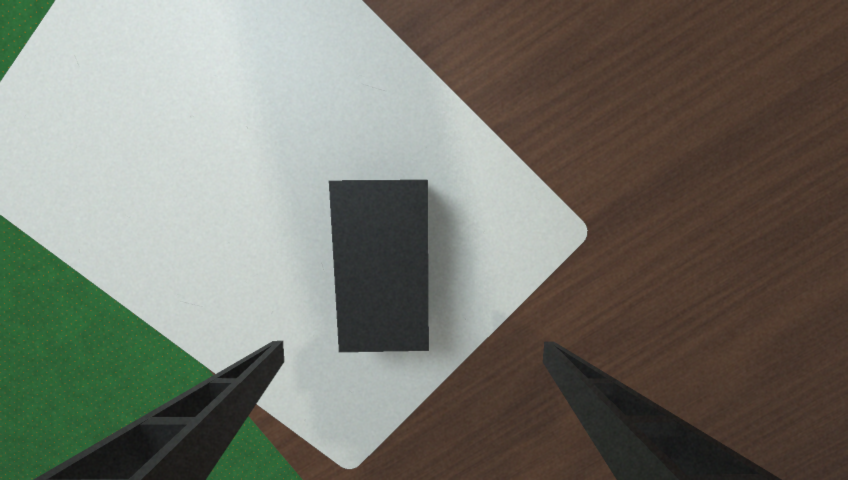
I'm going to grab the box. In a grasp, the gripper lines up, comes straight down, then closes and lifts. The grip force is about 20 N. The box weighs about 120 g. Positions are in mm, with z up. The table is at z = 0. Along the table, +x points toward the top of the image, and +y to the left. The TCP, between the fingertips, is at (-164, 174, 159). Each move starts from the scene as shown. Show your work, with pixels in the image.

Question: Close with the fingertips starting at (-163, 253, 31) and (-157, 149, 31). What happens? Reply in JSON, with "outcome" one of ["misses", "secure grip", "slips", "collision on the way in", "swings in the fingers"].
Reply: Open fingertips: (316, 268) and (446, 261)
Their height above the table: 31 mm
Way in: clear.
The fingers overlap it by 19 mm from their tips.
Width at the pads: 70 mm
Once gripped, the pads press on it head-on.
Weight: about 120 g
Center of mass: (384, 261), 2 mm horizontally from the middle of where it's gripped
The pads can hold that.
Answer: {"outcome": "secure grip"}

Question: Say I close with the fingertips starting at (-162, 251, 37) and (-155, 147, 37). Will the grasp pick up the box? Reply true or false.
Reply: Open fingertips: (316, 269) and (449, 260)
Their height above the table: 37 mm
Way in: clear.
The fingers overlap it by 14 mm from their tips.
Width at the pads: 70 mm
Once gripped, the pads press on it head-on.
Weight: about 120 g
Center of mass: (384, 261), 1 mm horizontally from the middle of where it's gripped
The pads can hold that.
Answer: true
